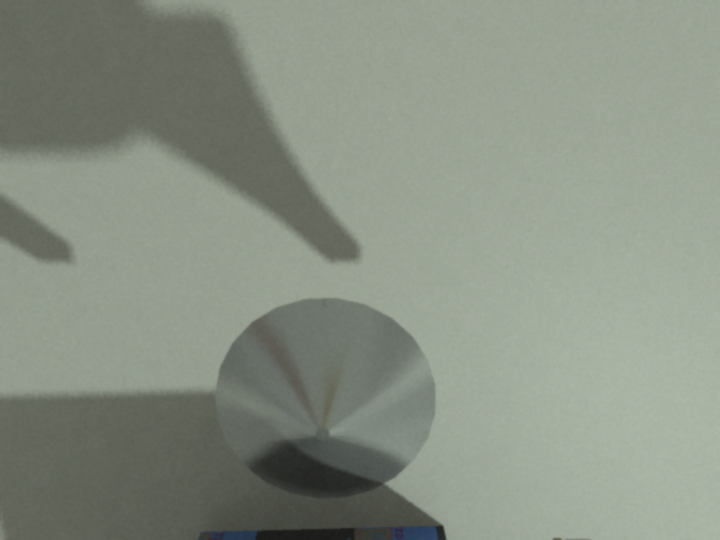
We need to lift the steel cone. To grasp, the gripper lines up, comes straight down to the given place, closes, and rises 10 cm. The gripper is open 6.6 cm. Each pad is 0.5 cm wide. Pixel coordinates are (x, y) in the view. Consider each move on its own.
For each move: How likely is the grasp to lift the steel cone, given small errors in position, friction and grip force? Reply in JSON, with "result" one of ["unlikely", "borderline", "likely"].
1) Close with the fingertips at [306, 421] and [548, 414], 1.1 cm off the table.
{"result": "unlikely"}
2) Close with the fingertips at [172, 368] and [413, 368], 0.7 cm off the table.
{"result": "unlikely"}
